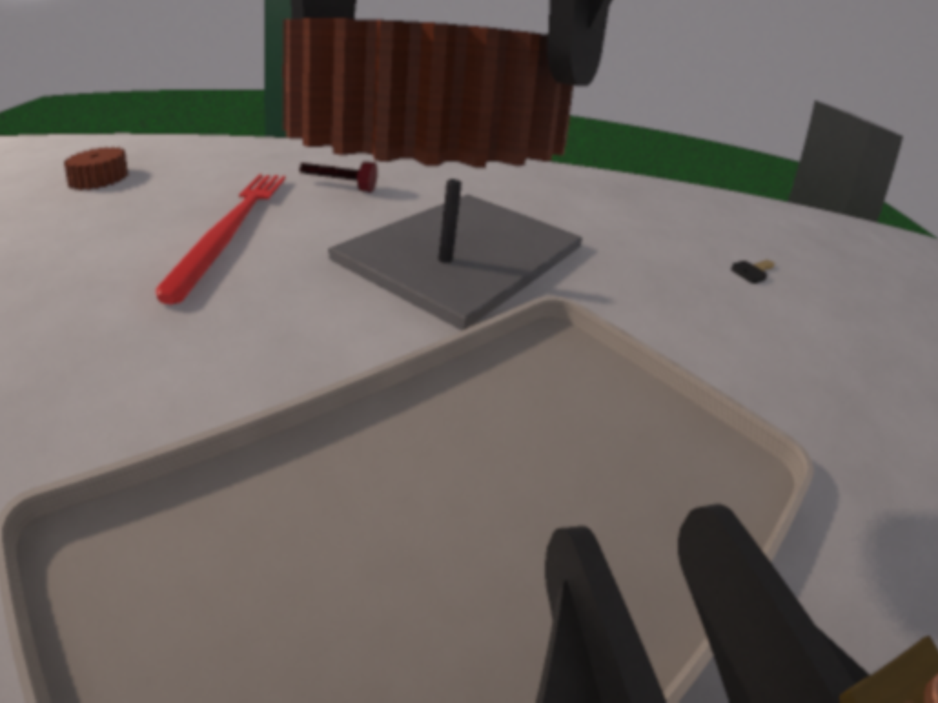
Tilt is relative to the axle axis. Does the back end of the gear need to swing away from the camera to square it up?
No
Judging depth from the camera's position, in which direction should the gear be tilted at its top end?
Toward the camera's position
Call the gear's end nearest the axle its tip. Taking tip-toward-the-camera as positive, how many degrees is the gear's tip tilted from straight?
2 degrees
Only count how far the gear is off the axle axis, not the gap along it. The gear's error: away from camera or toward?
Toward the camera.
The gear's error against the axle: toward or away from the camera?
Toward
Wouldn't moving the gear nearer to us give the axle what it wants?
No
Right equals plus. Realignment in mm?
8.0 mm
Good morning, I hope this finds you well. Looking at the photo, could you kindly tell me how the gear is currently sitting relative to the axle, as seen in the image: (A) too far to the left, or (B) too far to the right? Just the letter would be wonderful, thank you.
A
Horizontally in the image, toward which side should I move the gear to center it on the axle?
The right.
